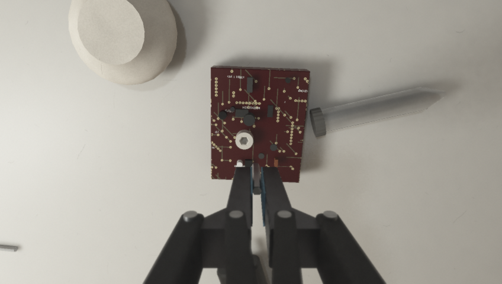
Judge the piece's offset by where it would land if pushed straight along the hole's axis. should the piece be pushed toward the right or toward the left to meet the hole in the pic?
toward the left
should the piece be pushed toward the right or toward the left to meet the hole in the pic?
toward the left
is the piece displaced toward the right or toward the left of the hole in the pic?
toward the right
